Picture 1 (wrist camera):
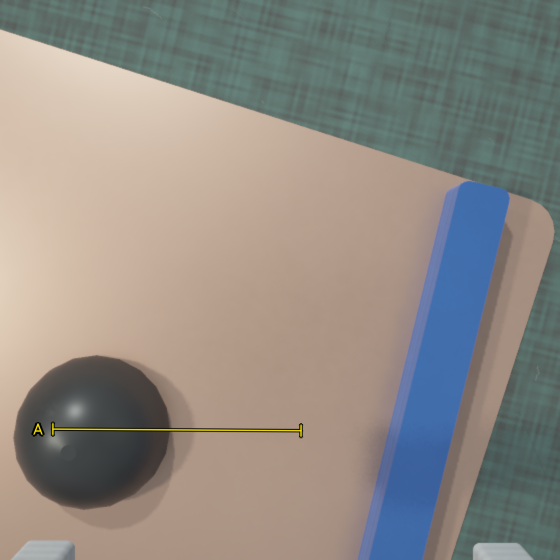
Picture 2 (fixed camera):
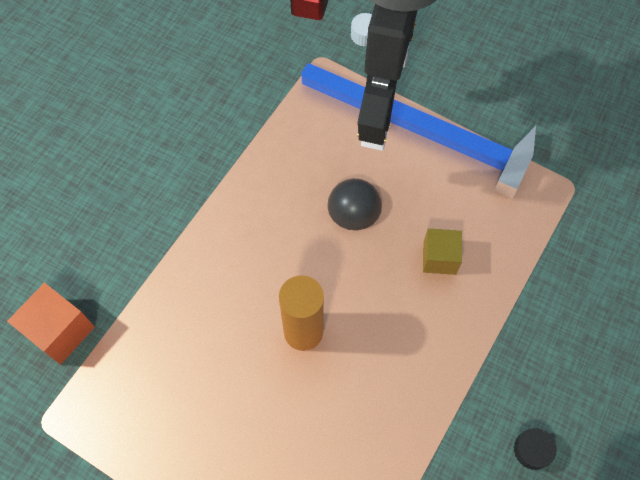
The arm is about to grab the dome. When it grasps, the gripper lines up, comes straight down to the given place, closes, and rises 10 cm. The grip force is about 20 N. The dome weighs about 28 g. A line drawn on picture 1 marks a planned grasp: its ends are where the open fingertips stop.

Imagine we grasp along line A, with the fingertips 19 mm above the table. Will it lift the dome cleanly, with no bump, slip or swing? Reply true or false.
false
